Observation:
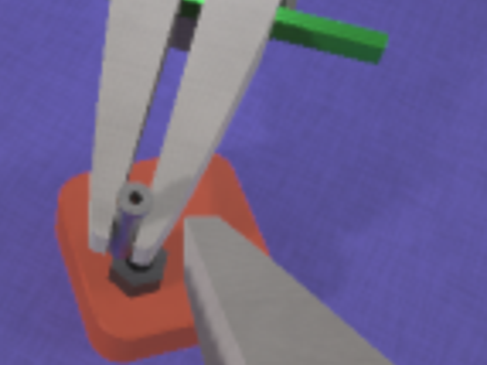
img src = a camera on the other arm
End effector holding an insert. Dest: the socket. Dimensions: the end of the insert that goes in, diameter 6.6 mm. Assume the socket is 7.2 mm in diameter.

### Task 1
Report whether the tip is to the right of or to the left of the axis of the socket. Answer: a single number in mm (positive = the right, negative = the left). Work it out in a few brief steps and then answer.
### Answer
Tip at [120, 247], socket at [139, 258]
Gap along the axis ≈ 13.8 mm
Pushed straight in, it lands at [114, 271]
Its miss has a component of 21.1 px to the left
Scale that way ≈ 3.7 px/mm
Offset = 21.1 / 3.7 = 5.7 mm
Final answer: -5.7

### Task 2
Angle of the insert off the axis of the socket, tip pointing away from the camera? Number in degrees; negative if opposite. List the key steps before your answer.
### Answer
If it were straight, the insert would be seen about 28° from end-on
It's seen about 28° from end-on
Its tail end leans 28 - 28 = 0°
Final answer: 0

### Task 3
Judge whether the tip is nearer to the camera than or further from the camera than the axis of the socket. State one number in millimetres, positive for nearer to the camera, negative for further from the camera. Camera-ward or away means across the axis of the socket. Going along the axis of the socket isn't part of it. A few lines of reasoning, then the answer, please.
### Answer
Tip at [120, 247], socket at [139, 258]
Gap along the axis ≈ 13.8 mm
Pushed straight in, it lands at [114, 271]
Its miss has a component of 18.3 px nearer to the camera
Scale that way ≈ 3.29 px/mm
Offset = 18.3 / 3.29 = 5.6 mm
Final answer: 5.6

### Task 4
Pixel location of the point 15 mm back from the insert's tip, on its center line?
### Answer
[128, 220]

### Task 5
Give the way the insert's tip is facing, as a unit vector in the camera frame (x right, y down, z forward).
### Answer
[-0.09, 0.50, 0.86]

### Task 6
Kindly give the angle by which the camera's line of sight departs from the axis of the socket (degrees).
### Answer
28°

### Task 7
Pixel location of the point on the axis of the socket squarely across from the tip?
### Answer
[145, 234]
